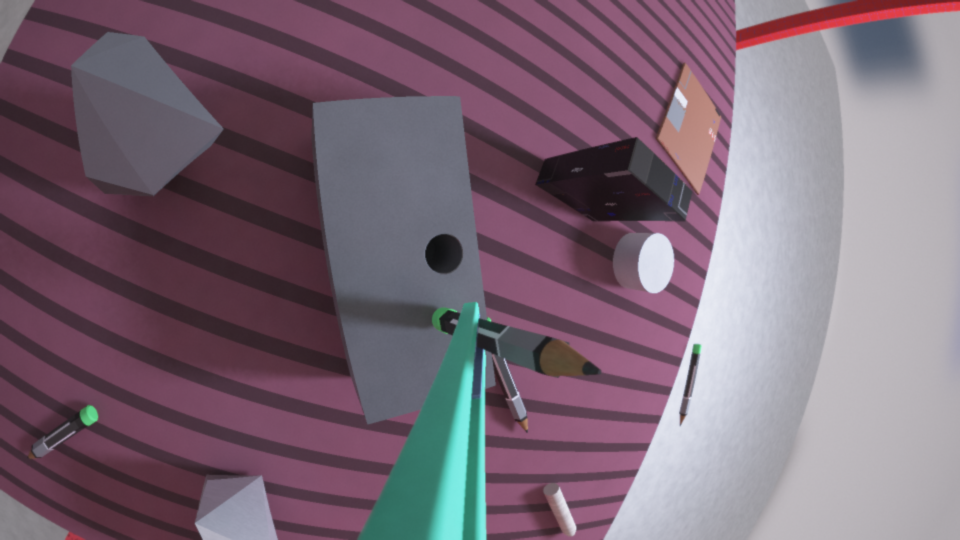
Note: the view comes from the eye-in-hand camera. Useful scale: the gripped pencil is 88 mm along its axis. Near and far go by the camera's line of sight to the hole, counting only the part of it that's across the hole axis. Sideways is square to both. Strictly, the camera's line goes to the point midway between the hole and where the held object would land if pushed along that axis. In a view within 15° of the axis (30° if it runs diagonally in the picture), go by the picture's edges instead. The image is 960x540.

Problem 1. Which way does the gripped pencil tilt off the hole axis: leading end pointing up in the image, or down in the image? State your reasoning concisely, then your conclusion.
Leading end at (442,319)
50 mm back along its center line: (502,340)
If it were straight, that would be at (505,357)
The difference has a component of 15.5 px up in the image
At about 3.64 px/mm, that's 15.5 / 3.64 = 4.3 mm
Its rear end leans asin(4.3 / 50) = 5° that way, so its leading end points down in the image
Answer: Down
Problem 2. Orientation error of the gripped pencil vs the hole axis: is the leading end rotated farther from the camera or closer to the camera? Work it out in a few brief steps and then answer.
If it were straight, the gripped pencil would be seen about 24° from end-on
It's seen about 20° from end-on
Its rear end leans 24 - 20 = 4° closer to the camera, so its leading end points farther from the camera
Answer: Farther
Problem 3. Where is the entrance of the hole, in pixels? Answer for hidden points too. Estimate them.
(444,253)
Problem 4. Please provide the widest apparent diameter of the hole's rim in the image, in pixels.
40 px
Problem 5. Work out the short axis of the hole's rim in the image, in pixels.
37 px
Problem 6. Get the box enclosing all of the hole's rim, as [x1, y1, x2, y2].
[425, 233, 462, 273]
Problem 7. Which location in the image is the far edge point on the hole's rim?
(460,261)
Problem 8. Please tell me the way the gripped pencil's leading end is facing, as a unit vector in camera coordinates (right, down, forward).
[-0.44, 0.01, 0.90]
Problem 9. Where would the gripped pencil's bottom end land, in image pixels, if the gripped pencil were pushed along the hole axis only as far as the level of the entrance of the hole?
(441,318)
